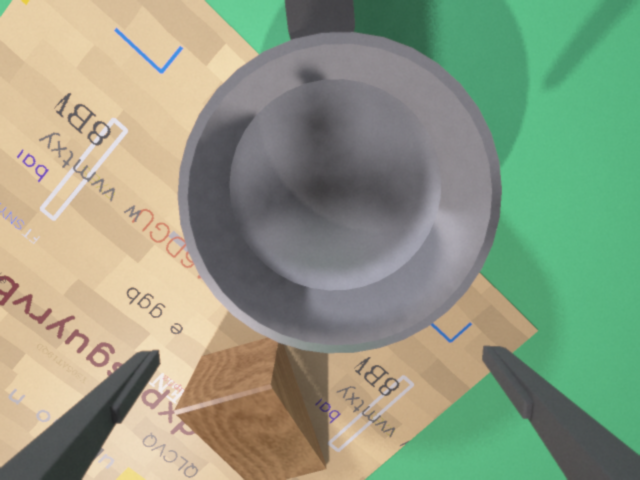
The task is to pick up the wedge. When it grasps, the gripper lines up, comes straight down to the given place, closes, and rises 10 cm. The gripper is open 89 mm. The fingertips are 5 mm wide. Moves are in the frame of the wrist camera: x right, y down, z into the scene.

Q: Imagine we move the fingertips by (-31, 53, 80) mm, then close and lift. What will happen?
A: It's held firmly, and lifts cleanly.

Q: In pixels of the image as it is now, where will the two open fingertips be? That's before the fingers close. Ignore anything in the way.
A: (155, 425) and (350, 423)
